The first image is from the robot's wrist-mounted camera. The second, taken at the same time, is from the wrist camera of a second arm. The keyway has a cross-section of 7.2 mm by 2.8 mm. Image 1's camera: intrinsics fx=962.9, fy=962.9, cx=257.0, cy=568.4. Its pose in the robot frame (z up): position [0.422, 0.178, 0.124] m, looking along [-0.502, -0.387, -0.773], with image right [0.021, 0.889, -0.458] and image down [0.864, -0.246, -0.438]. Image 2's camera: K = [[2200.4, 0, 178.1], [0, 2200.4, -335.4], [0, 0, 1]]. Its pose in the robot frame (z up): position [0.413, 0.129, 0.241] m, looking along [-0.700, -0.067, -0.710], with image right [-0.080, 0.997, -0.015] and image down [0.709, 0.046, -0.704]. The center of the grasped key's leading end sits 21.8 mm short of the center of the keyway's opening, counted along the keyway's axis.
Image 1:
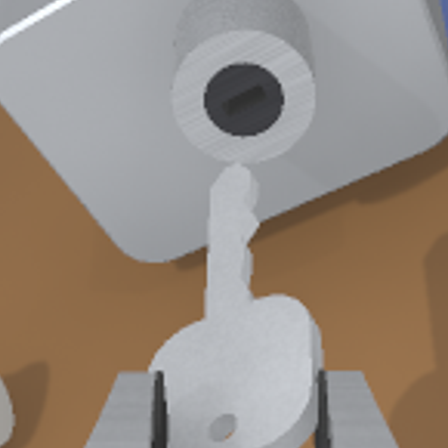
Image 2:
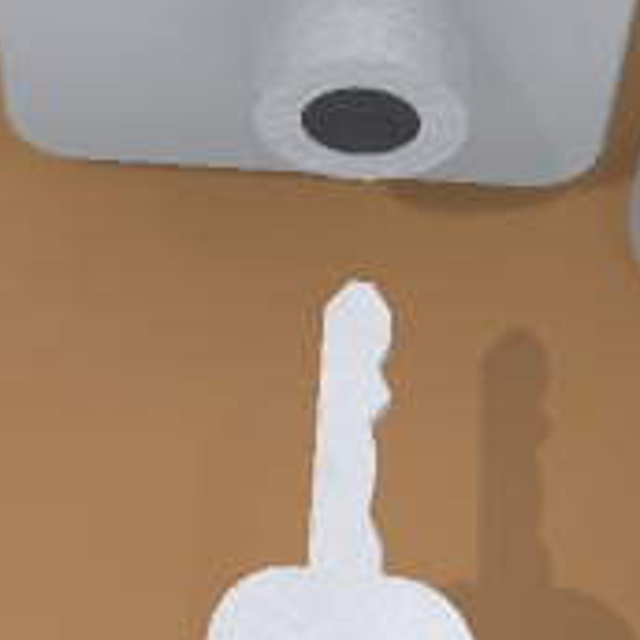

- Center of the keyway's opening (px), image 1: (243, 100)
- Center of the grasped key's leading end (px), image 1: (235, 171)
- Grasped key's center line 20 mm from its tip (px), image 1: (233, 270)
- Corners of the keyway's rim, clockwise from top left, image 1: (220, 103), (260, 83), (268, 98), (228, 117)
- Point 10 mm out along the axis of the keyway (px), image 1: (244, 141)
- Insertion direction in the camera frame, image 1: [-0.02, -0.86, 0.50]
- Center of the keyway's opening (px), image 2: (360, 121)
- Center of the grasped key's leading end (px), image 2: (361, 288)
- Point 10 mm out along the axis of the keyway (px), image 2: (358, 203)
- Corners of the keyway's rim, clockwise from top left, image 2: (327, 112), (395, 116), (393, 131), (326, 127)
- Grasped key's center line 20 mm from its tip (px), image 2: (350, 483)
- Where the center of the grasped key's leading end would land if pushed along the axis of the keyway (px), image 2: (365, 101)
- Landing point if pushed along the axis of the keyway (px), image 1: (234, 79)

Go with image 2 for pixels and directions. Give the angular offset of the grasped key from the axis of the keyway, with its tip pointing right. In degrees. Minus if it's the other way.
2

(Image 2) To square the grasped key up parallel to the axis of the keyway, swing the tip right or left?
Left

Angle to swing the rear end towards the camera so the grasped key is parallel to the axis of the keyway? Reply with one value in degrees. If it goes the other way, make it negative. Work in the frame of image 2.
0

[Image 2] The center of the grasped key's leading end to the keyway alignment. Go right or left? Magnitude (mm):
0.5 mm left

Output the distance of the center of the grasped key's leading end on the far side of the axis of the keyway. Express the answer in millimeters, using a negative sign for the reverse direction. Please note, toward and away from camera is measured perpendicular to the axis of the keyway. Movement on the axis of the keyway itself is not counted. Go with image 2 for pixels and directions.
-3.8

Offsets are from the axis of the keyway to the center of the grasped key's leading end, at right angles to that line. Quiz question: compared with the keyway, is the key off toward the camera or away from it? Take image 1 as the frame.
Toward it

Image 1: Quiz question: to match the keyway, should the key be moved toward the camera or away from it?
Away from it

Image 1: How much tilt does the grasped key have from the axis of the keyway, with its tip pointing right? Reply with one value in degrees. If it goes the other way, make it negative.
1

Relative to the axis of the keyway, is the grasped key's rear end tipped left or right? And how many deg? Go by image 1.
1° left
